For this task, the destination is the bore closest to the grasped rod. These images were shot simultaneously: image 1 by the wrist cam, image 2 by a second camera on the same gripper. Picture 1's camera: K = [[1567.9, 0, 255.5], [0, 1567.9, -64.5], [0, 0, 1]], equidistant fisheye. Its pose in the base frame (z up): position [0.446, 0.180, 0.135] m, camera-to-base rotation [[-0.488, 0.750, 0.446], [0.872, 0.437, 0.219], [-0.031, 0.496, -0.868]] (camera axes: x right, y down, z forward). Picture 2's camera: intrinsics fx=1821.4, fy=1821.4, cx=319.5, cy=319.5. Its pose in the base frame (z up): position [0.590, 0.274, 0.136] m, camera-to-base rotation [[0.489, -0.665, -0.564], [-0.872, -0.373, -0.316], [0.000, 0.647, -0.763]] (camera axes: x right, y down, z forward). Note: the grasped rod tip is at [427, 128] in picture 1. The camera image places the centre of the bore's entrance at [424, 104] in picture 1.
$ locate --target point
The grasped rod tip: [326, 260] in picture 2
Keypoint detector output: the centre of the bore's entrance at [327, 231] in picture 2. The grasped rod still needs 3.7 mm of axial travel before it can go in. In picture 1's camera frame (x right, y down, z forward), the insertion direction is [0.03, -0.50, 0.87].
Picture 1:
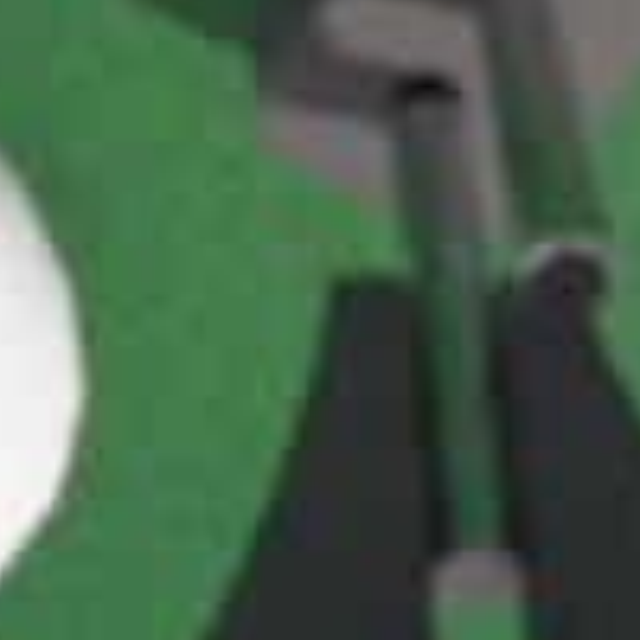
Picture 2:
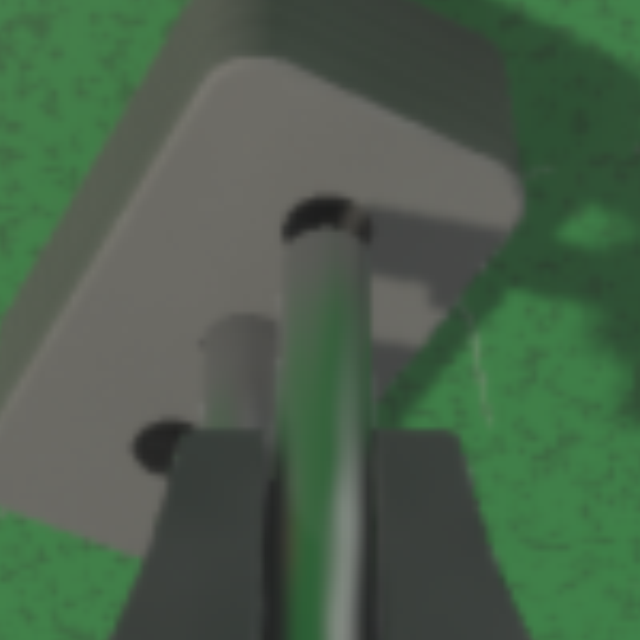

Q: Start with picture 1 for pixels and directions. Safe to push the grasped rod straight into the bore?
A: Yes. It's lined up and straight, so push it straight in.
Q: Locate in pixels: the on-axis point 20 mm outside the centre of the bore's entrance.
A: [438, 250]
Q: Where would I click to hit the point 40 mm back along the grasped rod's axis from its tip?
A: [467, 480]
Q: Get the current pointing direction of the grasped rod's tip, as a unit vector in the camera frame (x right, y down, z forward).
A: [0.02, -0.51, 0.86]
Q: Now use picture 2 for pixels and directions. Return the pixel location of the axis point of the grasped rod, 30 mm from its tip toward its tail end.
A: [321, 535]
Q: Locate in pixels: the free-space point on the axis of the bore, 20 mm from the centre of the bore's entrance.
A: [328, 400]
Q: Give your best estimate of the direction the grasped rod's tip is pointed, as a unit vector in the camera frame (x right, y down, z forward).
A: [0.02, -0.63, 0.77]
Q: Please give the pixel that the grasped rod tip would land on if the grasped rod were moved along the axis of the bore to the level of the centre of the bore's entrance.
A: [326, 231]
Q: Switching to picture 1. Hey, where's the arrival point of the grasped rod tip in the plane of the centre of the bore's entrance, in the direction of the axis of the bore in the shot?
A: [425, 104]
